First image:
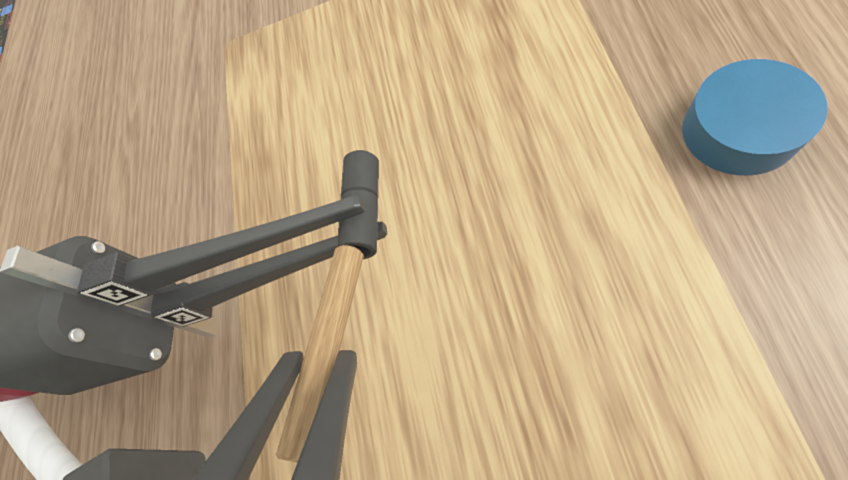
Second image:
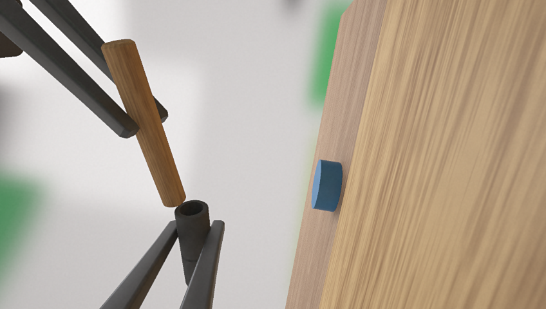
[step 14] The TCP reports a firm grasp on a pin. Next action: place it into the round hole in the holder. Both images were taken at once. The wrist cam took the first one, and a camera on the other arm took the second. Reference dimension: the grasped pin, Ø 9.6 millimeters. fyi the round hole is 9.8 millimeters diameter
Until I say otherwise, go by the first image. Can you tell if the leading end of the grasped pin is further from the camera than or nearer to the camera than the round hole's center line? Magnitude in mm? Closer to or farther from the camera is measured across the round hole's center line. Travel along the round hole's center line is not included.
6.5 mm nearer
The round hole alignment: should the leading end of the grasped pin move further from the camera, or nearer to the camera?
Further
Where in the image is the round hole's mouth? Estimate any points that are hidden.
(356, 251)
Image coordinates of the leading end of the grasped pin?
(349, 251)
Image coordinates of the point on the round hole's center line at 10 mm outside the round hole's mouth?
(355, 278)
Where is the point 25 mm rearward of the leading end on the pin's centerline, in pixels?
(330, 323)
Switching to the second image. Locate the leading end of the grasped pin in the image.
(175, 200)
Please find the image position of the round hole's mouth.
(191, 208)
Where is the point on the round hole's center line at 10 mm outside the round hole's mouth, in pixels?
(188, 187)
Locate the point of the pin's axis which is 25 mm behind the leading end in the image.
(156, 150)
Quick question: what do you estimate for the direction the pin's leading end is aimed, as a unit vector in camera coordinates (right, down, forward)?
[0.09, 0.83, 0.55]
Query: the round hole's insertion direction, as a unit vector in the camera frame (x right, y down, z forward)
[0.00, 0.91, 0.40]
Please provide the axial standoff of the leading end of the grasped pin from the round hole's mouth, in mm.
3.0
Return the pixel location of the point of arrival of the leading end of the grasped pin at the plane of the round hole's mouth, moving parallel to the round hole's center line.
(175, 207)
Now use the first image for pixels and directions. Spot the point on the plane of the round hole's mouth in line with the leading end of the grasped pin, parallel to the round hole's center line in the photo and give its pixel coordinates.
(350, 243)
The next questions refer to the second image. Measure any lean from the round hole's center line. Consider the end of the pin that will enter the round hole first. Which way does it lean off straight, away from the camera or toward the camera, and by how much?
Away from the camera, 7°
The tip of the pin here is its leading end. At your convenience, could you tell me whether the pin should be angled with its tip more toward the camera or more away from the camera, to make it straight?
Toward
